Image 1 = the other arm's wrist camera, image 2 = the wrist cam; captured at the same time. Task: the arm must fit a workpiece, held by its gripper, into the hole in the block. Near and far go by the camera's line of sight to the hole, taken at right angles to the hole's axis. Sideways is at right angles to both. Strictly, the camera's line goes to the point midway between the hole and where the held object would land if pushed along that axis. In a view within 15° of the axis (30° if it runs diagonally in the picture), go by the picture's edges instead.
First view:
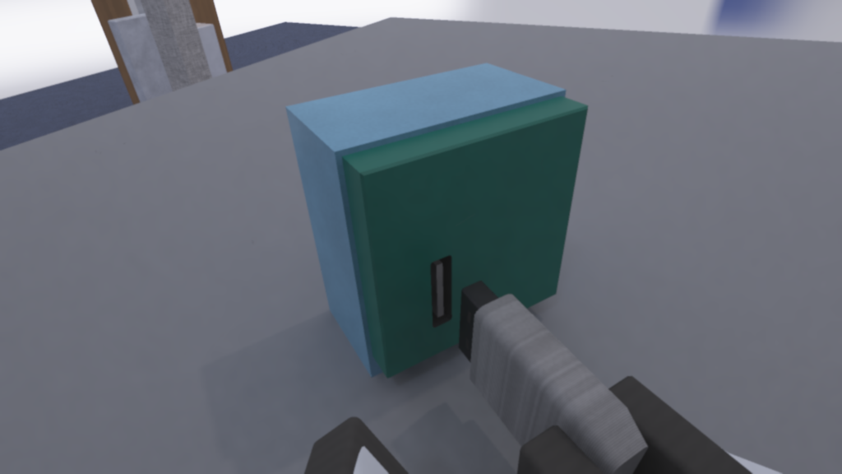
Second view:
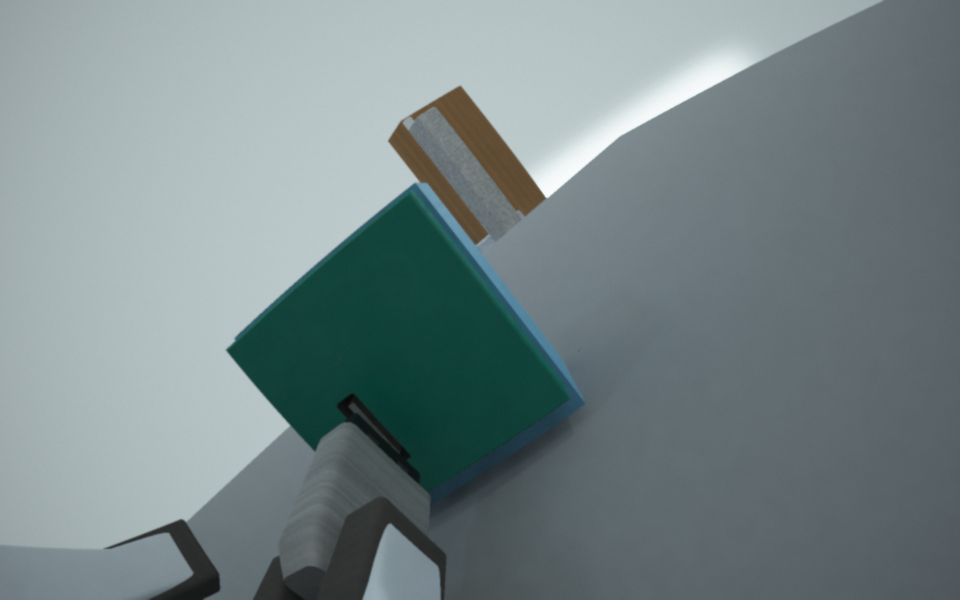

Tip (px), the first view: (469, 315)
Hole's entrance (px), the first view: (441, 293)
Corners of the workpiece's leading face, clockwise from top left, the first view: (460, 288), (482, 278), (476, 339), (457, 348)
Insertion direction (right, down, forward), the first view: [-0.51, -0.48, 0.72]
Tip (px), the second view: (380, 450)
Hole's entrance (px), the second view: (373, 431)
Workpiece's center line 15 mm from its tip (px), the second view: (371, 490)
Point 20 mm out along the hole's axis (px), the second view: (357, 476)
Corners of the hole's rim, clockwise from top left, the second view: (335, 405), (352, 392), (412, 456), (394, 468)
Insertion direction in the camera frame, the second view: [-0.03, -0.22, 0.98]
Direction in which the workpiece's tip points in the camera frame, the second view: [-0.06, -0.28, 0.96]
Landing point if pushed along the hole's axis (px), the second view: (386, 432)
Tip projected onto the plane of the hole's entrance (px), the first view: (449, 295)

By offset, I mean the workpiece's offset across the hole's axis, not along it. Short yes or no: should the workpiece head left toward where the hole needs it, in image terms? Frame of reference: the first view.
Yes

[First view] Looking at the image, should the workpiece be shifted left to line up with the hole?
Yes

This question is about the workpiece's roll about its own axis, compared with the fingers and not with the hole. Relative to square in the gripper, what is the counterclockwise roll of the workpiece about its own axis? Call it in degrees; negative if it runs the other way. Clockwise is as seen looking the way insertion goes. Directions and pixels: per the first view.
1

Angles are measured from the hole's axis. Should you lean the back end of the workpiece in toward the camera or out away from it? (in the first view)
toward

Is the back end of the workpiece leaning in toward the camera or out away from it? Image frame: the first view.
away

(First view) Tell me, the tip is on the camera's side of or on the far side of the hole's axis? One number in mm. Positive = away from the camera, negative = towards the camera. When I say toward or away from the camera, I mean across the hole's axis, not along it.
3.0

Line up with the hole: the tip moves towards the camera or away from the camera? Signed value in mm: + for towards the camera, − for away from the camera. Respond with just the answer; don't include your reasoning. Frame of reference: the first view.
3.0

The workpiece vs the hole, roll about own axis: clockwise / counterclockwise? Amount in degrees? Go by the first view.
Counterclockwise, 1°
